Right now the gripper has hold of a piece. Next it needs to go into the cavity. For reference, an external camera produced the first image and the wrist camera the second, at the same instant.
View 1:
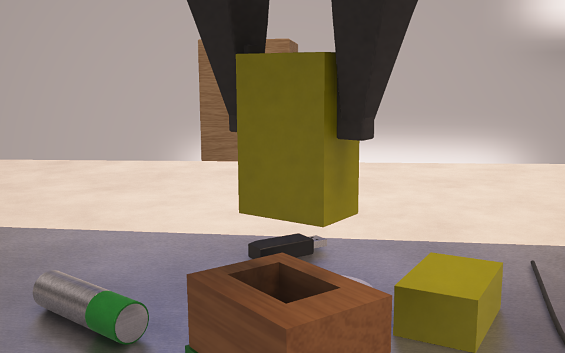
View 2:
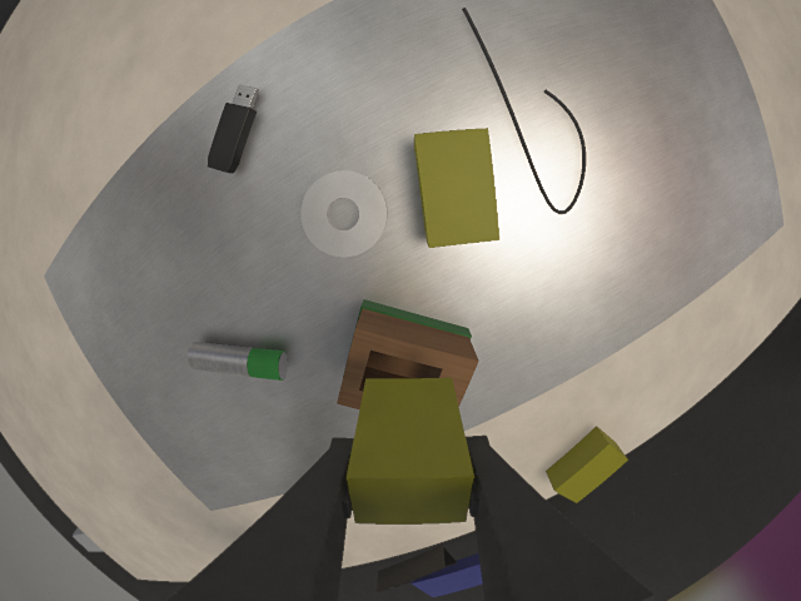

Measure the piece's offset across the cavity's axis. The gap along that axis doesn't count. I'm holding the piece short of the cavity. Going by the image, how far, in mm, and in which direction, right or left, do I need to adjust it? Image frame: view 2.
4.1 mm, left
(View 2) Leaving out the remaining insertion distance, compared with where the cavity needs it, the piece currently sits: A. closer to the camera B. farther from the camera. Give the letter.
A
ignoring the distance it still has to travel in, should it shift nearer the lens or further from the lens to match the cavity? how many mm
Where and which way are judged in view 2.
further from the lens, 4.1 mm
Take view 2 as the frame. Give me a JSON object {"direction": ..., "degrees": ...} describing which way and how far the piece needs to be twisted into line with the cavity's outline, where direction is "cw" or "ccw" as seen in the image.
{"direction": "cw", "degrees": 17}
